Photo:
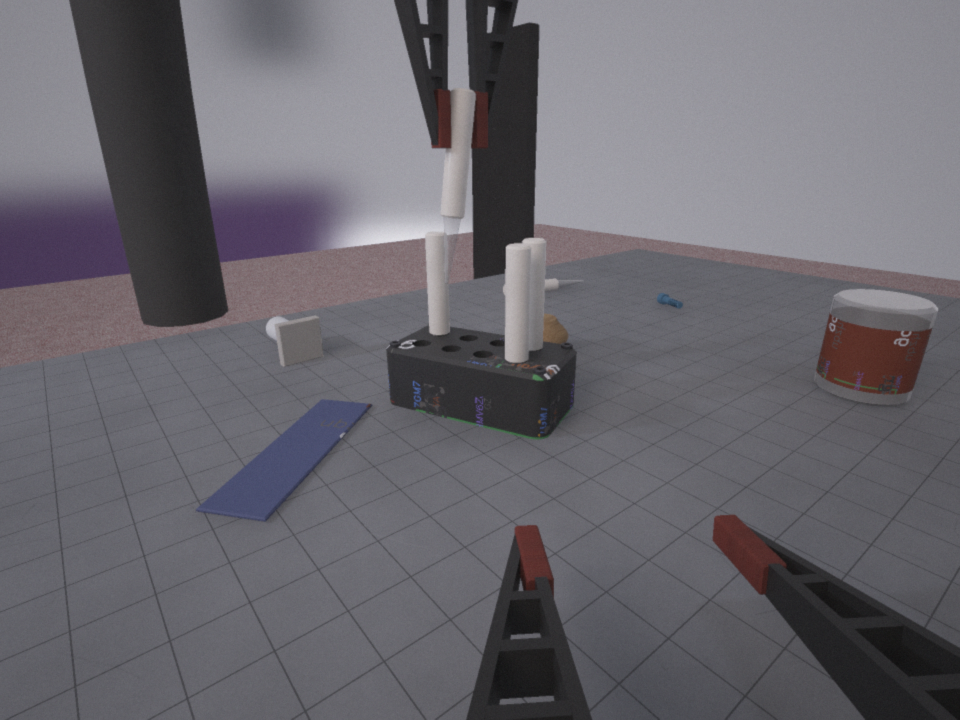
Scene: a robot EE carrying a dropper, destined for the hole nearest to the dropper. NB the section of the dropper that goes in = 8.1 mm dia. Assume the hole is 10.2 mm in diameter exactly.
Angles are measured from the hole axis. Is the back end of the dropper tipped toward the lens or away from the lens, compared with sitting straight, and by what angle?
Away from the lens, 4°
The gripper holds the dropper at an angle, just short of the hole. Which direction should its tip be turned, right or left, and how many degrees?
Right, 7 degrees
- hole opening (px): (451, 348)
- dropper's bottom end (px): (446, 283)
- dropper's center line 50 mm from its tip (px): (456, 174)
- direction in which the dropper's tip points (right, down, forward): [-0.10, 0.95, 0.29]
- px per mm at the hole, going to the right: 2.0
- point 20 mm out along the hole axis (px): (450, 310)
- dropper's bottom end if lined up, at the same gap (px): (449, 283)
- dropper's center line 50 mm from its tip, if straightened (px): (443, 174)
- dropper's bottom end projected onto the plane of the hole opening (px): (448, 348)
